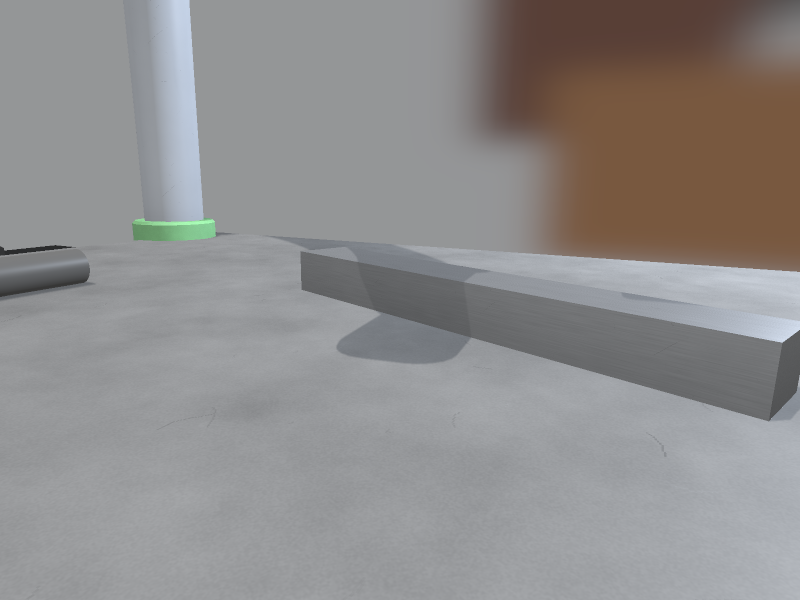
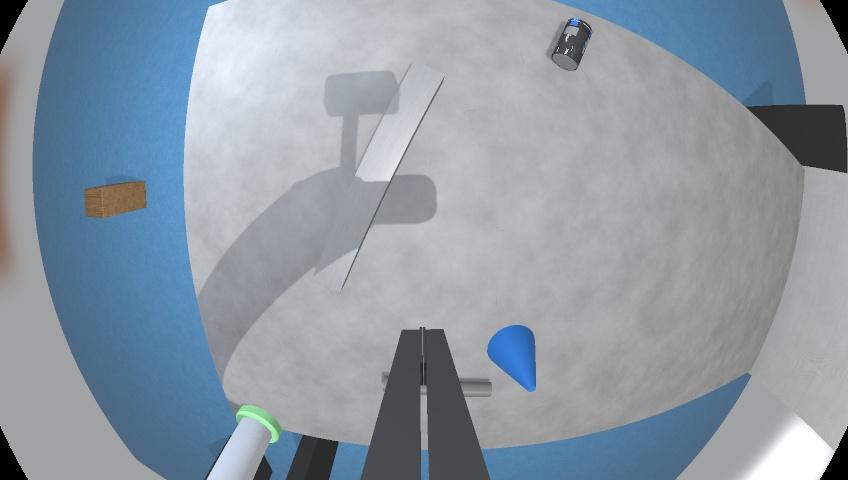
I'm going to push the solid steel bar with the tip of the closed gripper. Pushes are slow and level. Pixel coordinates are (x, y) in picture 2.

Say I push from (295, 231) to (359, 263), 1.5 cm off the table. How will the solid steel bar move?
It slides, and turns counterclockwise by about 20° (seen from above).
